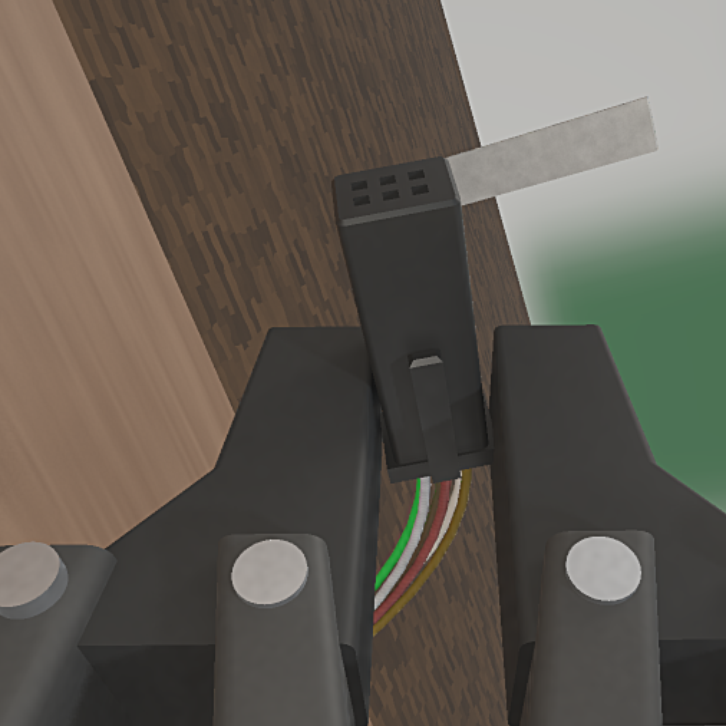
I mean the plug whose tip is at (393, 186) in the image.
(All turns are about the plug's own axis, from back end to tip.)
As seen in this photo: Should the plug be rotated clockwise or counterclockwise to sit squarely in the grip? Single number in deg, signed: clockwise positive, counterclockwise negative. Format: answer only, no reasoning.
7.9
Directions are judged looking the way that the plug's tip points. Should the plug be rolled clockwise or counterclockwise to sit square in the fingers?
Counterclockwise
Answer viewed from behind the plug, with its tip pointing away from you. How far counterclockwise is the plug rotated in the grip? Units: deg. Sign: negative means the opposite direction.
-7.9
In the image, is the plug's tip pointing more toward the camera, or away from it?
Toward
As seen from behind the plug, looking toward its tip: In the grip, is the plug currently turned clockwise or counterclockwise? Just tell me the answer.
Clockwise
